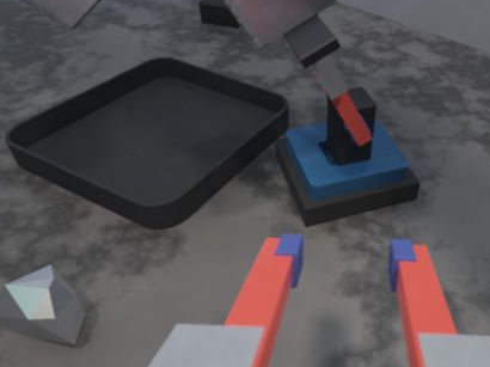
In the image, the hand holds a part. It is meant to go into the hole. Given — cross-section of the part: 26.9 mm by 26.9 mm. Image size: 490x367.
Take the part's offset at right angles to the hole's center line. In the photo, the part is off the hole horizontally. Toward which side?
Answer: The right side
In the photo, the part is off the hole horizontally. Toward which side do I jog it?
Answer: The left side
